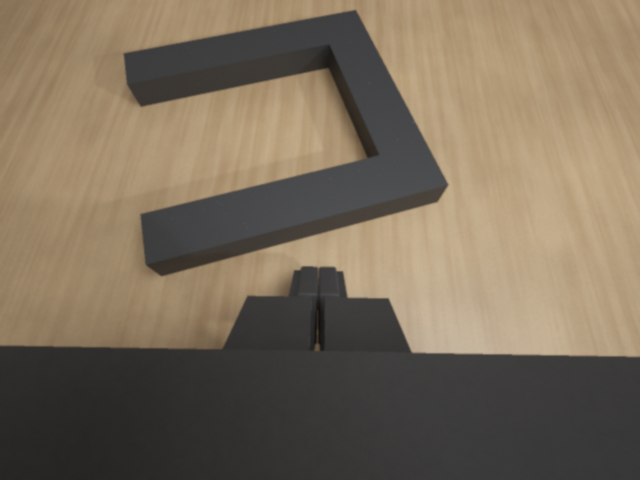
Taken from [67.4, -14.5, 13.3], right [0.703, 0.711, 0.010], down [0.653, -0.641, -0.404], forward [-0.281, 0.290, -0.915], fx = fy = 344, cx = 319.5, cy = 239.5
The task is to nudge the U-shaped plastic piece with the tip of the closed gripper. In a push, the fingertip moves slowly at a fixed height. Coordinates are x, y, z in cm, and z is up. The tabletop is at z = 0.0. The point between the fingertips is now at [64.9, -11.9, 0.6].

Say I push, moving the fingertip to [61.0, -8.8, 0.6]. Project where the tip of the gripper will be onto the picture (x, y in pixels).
[306, 178]

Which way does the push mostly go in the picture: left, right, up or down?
up

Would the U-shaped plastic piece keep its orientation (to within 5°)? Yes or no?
Yes
